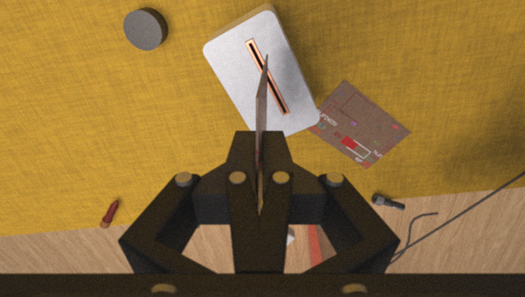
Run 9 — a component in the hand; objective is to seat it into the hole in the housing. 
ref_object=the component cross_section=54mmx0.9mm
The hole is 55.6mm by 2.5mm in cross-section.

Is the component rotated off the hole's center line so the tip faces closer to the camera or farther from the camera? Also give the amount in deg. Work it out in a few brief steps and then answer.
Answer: Tip at (266, 101)
50 mm back along its center line: (262, 135)
If it were straight, that would be at (266, 149)
The difference has a component of 12.9 px closer to the camera
At about 1.93 px/mm, that's 12.9 / 1.93 = 6.7 mm
Its rear end leans asin(6.7 / 50) = 8° that way, so its tip points farther from the camera
Answer: farther, 8 deg

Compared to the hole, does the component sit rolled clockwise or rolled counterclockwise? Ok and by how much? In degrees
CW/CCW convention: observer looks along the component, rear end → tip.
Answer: clockwise, 27 deg

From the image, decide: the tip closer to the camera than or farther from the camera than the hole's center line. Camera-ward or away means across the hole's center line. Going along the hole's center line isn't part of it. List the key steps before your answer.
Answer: Tip at (266, 101), hole at (268, 80)
Gap along the axis ≈ 32.5 mm
Pushed straight in, it lands at (266, 82)
Its miss has a component of 1.6 px farther from the camera
Scale that way ≈ 1.4 px/mm
Offset = 1.6 / 1.4 = 1.1 mm
Answer: farther
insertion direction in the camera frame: [0.02, -0.56, 0.83]
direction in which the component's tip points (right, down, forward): [0.06, -0.44, 0.90]
